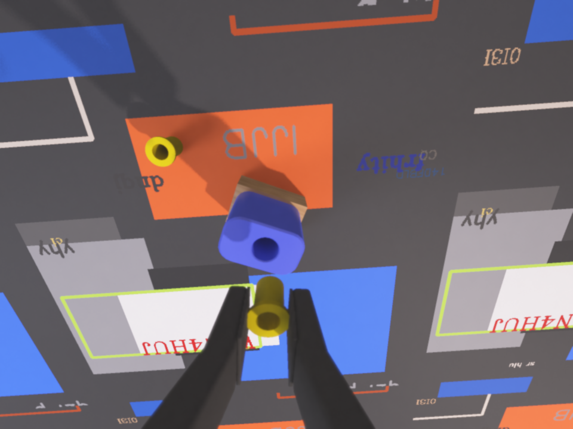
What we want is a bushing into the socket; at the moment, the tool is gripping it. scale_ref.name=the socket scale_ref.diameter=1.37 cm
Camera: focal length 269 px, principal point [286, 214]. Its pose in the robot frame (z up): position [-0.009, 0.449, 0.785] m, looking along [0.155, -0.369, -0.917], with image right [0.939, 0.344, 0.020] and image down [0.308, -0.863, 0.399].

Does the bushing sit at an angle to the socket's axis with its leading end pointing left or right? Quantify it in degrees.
0 degrees

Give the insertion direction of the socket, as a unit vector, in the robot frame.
[0.00, 0.00, -1.00]

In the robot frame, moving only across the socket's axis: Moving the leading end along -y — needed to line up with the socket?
no

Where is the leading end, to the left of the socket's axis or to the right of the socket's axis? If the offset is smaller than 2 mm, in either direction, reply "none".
right

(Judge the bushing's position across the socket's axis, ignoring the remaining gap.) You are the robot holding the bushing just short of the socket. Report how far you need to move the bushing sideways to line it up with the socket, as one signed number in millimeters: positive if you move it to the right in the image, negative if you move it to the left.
-3.6 mm

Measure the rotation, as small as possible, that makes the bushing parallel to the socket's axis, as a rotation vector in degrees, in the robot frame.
[0, 0, 0]

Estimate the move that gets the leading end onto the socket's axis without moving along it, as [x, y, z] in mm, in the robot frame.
[-5.2, 5.5, 0.0]

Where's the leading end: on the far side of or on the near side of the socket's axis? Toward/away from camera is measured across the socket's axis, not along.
far side

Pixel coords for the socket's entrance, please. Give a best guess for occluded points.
[265, 249]

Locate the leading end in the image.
[270, 287]

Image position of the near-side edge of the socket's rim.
[266, 237]

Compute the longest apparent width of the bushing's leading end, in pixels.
28

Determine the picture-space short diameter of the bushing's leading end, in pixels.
22

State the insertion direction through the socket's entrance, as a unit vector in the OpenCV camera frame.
[-0.02, -0.40, 0.92]

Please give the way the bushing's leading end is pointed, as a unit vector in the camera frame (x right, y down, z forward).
[-0.02, -0.40, 0.92]

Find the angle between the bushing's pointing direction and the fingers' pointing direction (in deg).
6

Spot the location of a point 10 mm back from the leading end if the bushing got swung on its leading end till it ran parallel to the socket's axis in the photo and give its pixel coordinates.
[269, 303]

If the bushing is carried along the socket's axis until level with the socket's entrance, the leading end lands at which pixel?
[271, 261]
